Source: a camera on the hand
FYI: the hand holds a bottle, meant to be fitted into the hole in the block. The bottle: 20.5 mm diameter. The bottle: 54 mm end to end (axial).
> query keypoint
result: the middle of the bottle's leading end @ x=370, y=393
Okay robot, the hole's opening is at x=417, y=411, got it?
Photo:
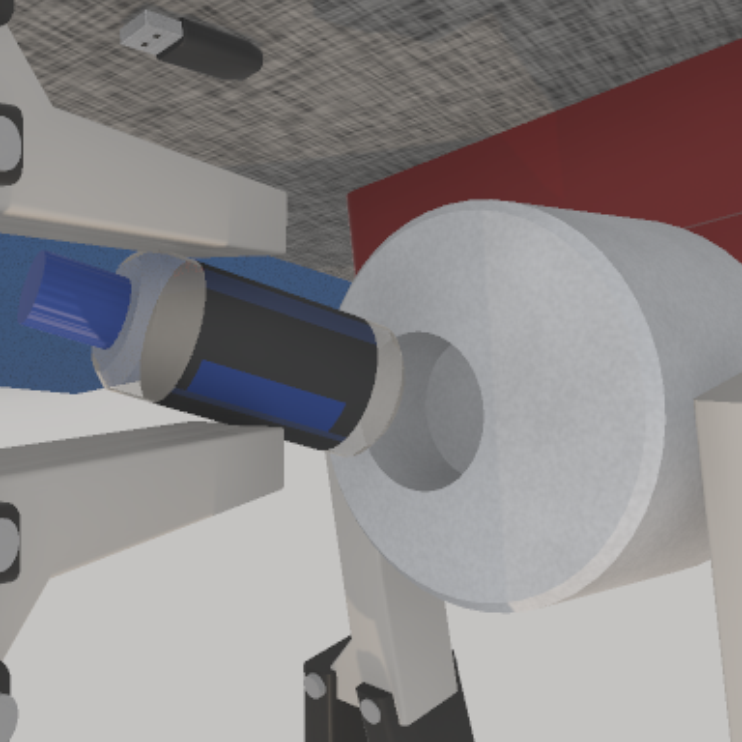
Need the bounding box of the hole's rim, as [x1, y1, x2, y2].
[359, 332, 483, 491]
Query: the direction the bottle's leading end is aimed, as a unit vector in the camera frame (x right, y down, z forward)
[0.89, 0.28, 0.36]
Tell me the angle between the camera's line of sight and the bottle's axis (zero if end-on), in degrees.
58°
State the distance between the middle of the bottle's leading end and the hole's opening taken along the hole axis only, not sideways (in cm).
0.32 cm
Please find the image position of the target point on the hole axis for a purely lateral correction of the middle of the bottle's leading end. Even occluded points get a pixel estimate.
x=403, y=412
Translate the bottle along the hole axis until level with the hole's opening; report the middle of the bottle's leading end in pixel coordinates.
x=385, y=393
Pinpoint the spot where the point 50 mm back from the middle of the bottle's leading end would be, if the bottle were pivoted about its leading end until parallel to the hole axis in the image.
x=81, y=406
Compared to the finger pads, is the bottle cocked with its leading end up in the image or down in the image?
Down
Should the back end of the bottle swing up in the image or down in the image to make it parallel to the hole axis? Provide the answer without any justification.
Down
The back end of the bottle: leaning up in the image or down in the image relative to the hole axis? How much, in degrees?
Up, 17°
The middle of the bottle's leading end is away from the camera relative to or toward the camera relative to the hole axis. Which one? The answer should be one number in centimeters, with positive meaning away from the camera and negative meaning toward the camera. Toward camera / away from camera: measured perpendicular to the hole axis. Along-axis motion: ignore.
+0.61
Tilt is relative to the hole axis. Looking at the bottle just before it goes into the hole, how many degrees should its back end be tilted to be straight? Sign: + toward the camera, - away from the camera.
+13°
